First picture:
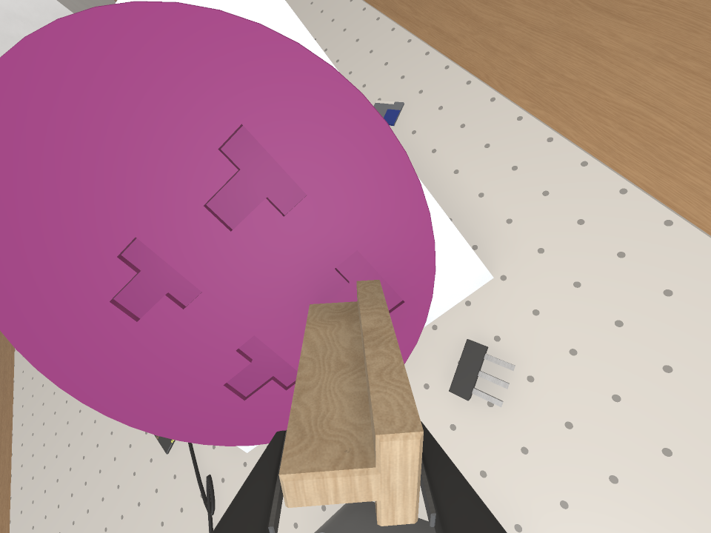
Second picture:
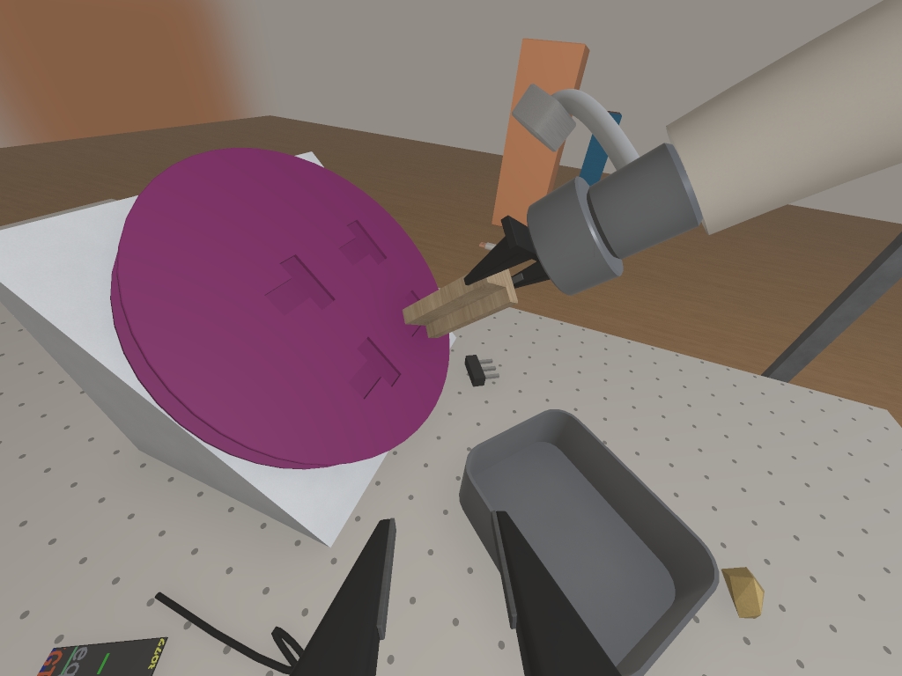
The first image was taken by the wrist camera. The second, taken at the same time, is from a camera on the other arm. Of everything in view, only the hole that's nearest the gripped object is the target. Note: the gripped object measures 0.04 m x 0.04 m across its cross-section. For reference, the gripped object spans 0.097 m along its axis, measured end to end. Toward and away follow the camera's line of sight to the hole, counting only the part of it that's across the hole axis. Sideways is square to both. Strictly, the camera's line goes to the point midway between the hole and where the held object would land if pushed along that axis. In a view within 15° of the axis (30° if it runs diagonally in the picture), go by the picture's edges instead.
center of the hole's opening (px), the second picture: (416, 317)
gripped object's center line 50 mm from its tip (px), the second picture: (456, 299)
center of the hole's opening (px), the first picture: (353, 299)

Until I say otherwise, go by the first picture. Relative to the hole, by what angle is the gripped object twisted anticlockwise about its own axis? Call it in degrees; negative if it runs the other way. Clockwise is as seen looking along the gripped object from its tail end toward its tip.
-38
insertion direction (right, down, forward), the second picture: [-0.72, 0.32, 0.61]
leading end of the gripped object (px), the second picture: (418, 318)
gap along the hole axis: 0.68 cm
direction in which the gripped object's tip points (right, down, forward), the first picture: [-0.05, -0.39, 0.92]
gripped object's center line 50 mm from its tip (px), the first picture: (347, 372)

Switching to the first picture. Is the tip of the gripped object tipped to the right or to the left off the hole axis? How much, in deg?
left, 1 deg
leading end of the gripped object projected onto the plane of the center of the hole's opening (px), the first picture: (345, 306)
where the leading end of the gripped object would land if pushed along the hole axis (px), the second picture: (413, 321)
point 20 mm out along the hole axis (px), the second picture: (430, 310)

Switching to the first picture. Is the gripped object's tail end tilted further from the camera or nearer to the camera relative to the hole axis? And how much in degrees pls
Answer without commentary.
further, 1 deg

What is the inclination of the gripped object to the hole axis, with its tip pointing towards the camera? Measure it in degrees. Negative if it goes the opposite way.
1
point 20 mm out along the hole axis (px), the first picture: (354, 317)

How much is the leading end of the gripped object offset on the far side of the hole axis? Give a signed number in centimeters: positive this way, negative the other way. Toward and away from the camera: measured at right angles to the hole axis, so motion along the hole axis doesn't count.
0.42
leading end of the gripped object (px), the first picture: (345, 311)

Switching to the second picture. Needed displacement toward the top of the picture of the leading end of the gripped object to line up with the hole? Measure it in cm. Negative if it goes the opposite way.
0.19

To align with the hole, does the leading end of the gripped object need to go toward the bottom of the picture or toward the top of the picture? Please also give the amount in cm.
up, 0.19 cm
